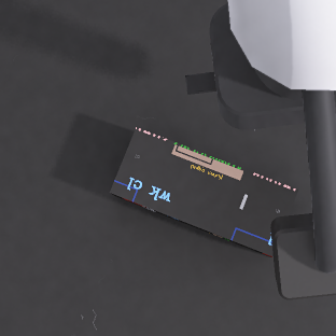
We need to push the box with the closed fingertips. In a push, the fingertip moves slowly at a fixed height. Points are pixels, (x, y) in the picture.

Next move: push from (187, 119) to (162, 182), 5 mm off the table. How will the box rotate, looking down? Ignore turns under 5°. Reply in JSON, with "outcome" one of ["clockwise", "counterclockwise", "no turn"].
{"outcome": "counterclockwise"}
